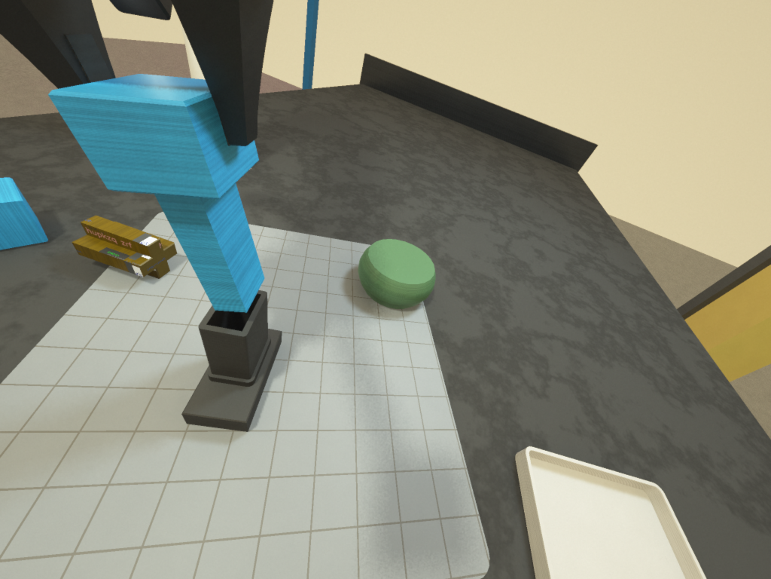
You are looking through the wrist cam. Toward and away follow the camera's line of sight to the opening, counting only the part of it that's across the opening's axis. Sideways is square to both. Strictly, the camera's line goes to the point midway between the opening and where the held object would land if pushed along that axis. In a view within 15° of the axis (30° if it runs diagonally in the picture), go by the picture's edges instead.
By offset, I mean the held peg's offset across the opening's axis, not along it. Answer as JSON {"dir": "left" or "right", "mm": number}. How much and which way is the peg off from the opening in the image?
{"dir": "right", "mm": 3.6}
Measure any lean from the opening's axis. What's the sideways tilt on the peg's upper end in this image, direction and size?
Left, 11°
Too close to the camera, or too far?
Too far.
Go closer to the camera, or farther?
Closer.
